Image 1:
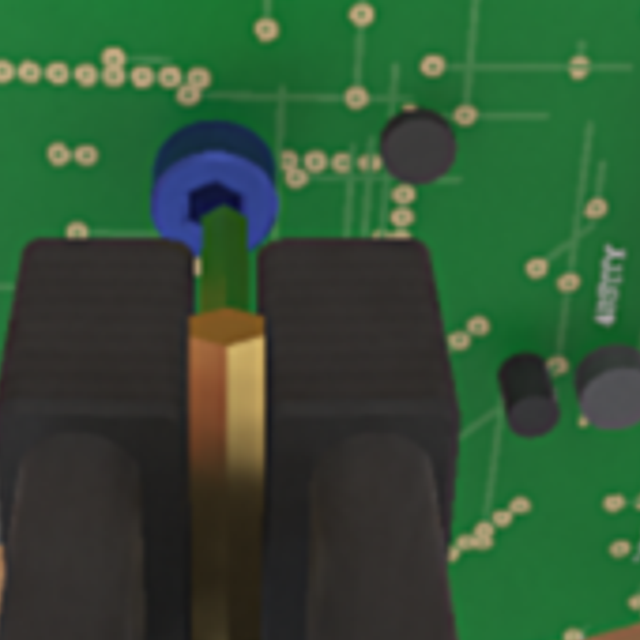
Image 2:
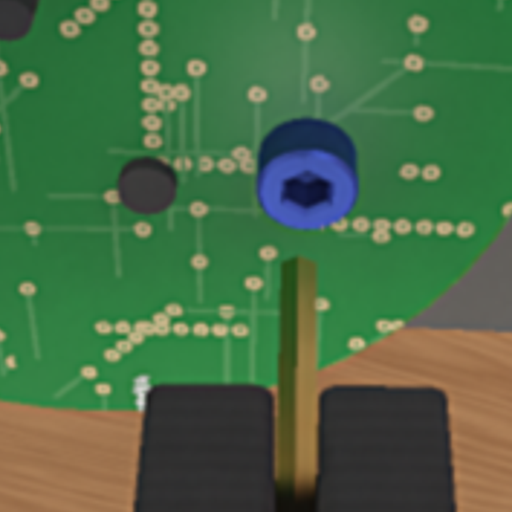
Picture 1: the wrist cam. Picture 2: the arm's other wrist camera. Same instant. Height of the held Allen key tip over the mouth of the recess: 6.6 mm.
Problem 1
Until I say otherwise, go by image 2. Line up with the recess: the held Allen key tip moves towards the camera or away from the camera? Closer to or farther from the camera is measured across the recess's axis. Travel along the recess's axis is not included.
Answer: Towards
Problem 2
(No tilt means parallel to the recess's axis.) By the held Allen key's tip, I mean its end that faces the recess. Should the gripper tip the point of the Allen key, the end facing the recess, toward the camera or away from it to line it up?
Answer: Away from it
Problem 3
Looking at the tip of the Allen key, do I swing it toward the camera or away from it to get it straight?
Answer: Away
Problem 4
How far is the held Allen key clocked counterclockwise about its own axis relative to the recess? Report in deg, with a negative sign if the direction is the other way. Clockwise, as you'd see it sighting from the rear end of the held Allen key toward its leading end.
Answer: 1.7
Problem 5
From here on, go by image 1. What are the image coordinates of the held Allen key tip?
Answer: [224, 227]
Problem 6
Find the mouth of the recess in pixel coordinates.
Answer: [214, 210]
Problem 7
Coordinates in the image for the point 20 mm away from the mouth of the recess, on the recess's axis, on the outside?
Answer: [212, 382]
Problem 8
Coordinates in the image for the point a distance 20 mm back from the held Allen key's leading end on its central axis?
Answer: [225, 378]
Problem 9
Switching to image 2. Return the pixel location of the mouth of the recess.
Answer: [307, 193]
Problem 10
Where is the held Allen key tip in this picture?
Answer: [298, 267]
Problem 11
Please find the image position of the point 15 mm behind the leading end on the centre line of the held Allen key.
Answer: [296, 413]
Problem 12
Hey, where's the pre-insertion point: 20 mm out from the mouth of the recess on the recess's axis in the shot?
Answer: [307, 359]
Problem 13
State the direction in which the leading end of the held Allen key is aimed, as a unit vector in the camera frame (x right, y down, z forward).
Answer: [0.02, -0.87, 0.49]
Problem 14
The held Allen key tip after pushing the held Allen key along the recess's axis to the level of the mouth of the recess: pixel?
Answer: [298, 217]
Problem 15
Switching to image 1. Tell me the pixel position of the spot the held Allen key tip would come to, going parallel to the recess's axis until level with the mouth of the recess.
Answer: [224, 177]
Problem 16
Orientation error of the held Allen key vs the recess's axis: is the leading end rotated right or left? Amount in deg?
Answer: 0.1° left
